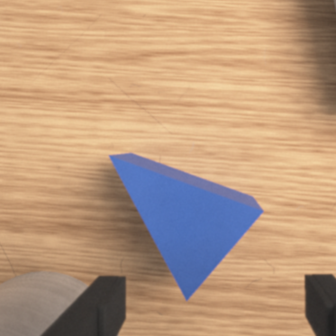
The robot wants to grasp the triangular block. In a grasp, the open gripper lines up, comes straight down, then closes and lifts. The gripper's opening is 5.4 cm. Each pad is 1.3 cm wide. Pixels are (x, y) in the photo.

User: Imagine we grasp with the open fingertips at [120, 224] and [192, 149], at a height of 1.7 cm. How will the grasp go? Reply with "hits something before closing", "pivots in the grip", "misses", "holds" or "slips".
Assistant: holds
